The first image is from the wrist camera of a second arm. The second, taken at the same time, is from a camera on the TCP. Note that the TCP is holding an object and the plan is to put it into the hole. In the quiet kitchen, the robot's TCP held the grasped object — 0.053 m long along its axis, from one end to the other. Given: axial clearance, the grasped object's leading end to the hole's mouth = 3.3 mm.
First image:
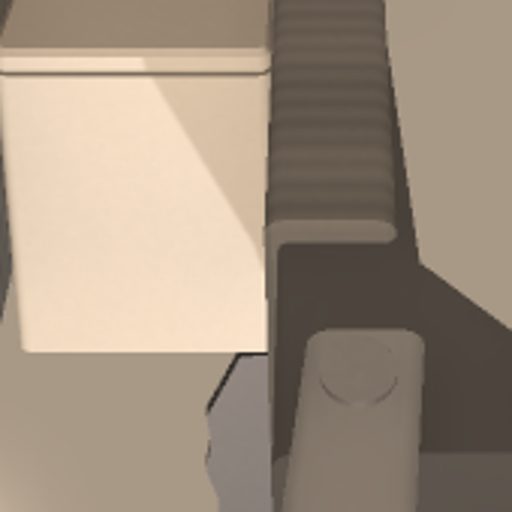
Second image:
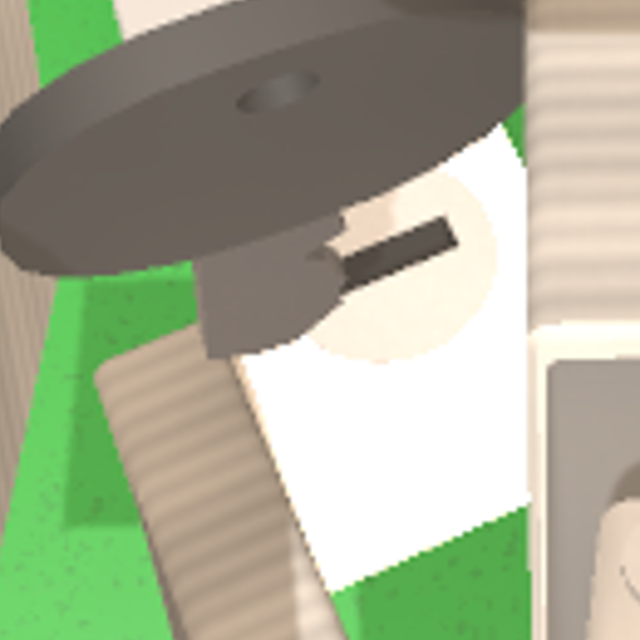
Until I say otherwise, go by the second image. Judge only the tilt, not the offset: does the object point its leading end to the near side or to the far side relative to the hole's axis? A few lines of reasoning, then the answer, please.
If it were straight, the object would be seen about 28° from end-on
It's seen about 15° from end-on
Its back end leans 28 - 15 = 13° to the near side, so its leading end points to the far side
=> far side

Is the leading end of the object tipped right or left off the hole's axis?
left

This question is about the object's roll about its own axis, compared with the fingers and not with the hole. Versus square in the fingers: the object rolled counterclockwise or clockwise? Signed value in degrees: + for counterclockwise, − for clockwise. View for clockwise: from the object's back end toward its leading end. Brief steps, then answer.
Across its leading end, its midline runs from (252,341) to (292,327)
Square in the fingers, that would run from (251,334) to (293,334)
So it's rolled about 20° counterclockwise
=> 20

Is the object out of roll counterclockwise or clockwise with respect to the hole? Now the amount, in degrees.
clockwise, 4 deg

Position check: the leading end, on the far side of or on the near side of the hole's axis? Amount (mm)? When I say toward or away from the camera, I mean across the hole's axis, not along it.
near side, 5.4 mm
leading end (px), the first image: (255,350)
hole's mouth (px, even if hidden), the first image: (156,290)
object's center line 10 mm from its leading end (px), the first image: (255,458)
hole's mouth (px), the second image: (385,258)
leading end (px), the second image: (272,334)
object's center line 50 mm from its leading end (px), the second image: (268,44)
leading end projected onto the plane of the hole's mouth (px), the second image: (277,359)
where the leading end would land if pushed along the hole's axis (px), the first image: (255,319)

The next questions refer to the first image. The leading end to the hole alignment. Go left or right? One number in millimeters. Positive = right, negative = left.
-8.4

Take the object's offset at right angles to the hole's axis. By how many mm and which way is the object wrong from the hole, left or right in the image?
8.4 mm right
